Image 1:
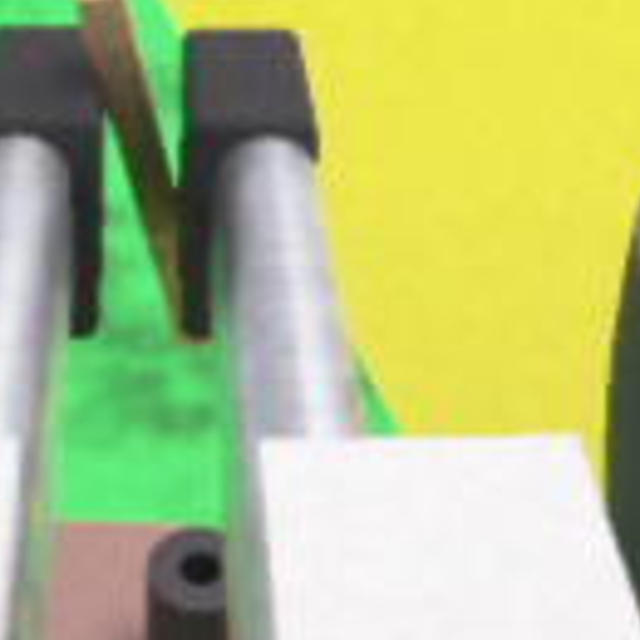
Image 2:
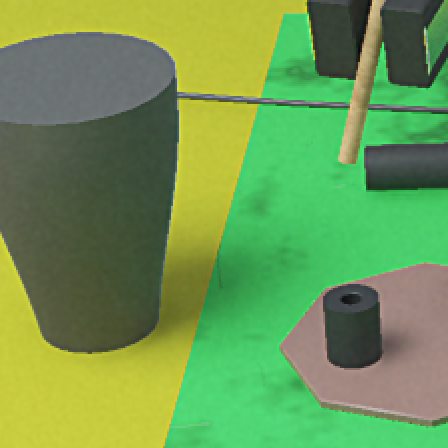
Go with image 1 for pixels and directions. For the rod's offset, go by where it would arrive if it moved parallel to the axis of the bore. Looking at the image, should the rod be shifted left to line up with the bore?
No
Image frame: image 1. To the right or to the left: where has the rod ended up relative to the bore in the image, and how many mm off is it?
To the left, 2.3 mm
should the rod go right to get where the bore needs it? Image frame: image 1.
yes
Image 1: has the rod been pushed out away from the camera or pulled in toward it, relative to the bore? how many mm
pushed out away from the camera, 1.4 mm
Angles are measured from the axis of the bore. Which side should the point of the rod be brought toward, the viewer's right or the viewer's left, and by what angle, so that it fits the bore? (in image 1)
The viewer's left, 10°
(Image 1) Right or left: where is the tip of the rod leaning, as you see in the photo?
right
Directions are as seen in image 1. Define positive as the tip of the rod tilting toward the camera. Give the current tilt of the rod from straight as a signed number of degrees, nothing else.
-14
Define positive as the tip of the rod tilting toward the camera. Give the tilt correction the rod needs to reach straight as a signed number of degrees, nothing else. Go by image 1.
14
